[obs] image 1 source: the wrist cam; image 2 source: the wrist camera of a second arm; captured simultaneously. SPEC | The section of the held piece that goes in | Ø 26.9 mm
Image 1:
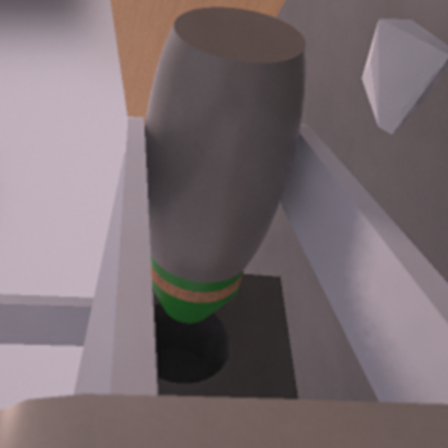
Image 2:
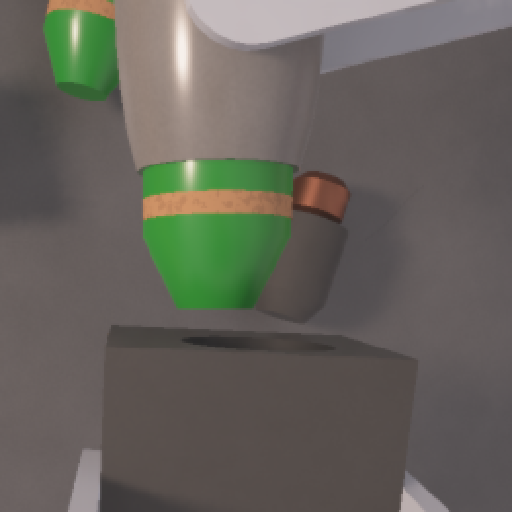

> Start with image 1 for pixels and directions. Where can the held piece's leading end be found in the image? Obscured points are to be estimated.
(186, 304)

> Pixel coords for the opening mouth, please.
(180, 339)

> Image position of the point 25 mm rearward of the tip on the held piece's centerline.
(199, 241)

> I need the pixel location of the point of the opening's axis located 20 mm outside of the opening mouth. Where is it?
(187, 293)

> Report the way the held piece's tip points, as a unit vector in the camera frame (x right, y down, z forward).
[-0.10, 0.82, 0.56]

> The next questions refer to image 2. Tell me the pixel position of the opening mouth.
(257, 343)

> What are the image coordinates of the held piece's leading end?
(214, 308)

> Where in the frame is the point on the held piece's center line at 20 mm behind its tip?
(216, 196)

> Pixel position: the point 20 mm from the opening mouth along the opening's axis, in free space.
(266, 232)

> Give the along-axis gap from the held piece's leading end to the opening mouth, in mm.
6

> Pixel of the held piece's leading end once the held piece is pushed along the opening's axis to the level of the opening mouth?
(212, 340)

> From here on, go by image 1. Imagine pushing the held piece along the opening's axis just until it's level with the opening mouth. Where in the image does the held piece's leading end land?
(184, 317)

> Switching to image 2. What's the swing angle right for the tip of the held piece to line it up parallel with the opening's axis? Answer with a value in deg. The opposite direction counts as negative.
-3

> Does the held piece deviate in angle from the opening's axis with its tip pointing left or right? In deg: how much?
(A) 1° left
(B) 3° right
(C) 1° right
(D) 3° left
B

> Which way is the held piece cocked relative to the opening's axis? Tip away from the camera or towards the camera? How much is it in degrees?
2° towards

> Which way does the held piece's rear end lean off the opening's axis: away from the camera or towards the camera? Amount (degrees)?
2° away

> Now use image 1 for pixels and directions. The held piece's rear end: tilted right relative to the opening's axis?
yes

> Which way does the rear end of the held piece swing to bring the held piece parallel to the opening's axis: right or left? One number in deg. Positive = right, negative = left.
-2
